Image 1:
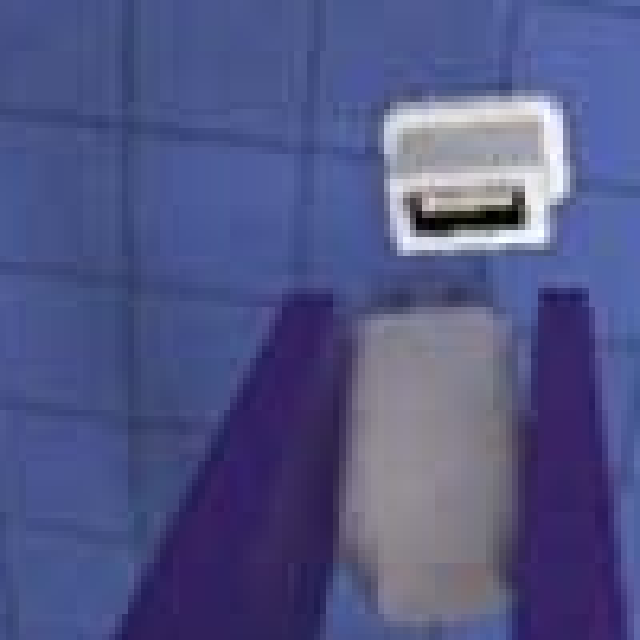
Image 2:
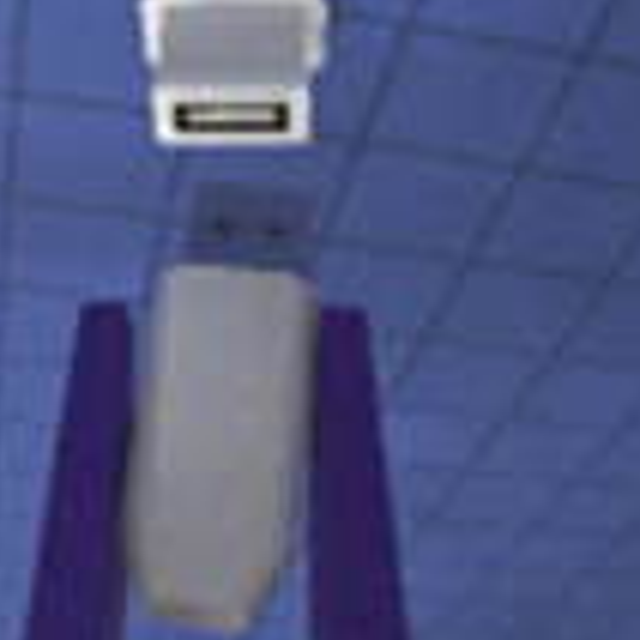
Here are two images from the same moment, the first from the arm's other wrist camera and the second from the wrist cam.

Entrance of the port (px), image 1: [467, 212]
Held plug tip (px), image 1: [432, 286]
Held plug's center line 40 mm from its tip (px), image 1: [437, 549]
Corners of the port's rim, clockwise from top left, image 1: [405, 195], [524, 187], [528, 229], [412, 237]
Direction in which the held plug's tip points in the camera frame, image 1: [-0.13, -0.49, 0.86]
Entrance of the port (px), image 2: [230, 117]
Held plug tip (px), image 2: [255, 196]
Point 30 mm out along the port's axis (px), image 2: [219, 354]
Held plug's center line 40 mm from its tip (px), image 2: [201, 562]
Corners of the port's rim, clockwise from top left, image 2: [170, 101], [289, 101], [289, 132], [174, 132]
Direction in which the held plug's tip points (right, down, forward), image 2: [0.13, -0.85, 0.51]
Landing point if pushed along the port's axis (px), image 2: [257, 107]
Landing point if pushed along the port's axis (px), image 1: [441, 227]

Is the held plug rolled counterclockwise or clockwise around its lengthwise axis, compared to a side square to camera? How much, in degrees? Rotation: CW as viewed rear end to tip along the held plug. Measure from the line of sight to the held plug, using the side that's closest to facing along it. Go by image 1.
Counterclockwise, 3°

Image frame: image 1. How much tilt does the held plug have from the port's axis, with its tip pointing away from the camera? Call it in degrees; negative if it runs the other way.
2

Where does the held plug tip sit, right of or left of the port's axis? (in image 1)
Left

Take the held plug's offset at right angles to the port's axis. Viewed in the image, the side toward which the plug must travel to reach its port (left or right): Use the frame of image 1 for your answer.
Right

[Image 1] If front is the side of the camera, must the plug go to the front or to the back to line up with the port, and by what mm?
To the front, 2.3 mm.

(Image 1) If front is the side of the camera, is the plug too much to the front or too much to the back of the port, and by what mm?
Too much to the back, 2.3 mm.

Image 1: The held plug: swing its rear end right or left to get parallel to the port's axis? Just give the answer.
Left

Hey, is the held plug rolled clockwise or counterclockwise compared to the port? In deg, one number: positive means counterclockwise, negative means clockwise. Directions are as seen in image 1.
-3

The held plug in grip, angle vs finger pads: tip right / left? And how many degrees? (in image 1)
Left, 6°
